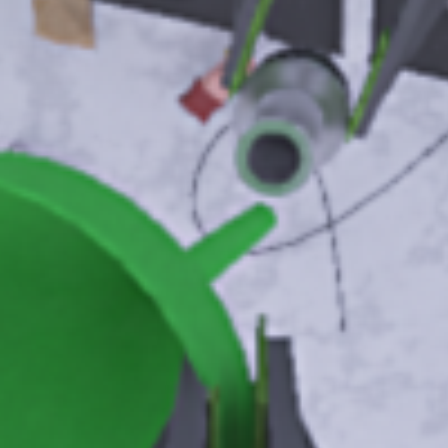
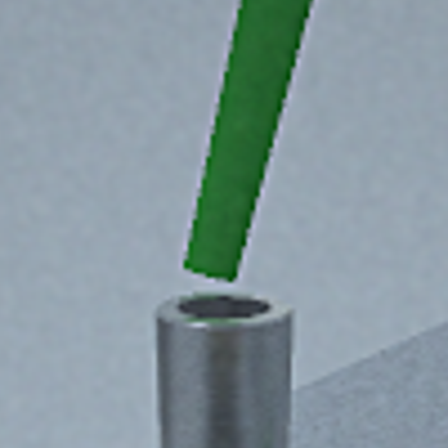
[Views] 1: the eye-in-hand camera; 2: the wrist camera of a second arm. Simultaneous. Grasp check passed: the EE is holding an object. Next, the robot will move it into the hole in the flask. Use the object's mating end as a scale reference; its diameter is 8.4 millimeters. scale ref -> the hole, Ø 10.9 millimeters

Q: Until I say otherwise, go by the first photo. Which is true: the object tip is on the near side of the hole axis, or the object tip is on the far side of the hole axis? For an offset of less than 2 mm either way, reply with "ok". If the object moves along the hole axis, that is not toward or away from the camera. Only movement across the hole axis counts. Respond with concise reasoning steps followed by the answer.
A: The first photo: tip at [261, 218], hole at [273, 159]
The second photo: tip at [209, 274], hole at [224, 307]
Let g be the gap along the axis, d the offset away from the first photo's camera, and s the offset to the right in the first photo
s ≈ 1.9 mm
In the first photo it looks 11.6 mm out along the axis: 0.26 g + 0.96 d - 0.02 s = 11.6
In the second photo it looks 4.0 mm out along the axis: 0.97 g + 0.23 d = 4.0
Solving: g = 1.3 mm, d = 11.8 mm
Answer: far side

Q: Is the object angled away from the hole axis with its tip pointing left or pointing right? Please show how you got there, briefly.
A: Tip at [261, 218]
50 mm back along its center line: [143, 307]
If it were straight, that would be at [225, 318]
The difference has a component of 80.7 px left
At about 6.53 px/mm, that's 80.7 / 6.53 = 12.4 mm
Its back end leans asin(12.4 / 50) = 14° that way, so its tip points right
Answer: right
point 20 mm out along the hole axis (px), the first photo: [262, 187]
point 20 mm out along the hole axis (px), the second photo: [224, 117]
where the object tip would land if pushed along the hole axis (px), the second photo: [209, 285]
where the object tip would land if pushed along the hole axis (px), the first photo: [262, 216]
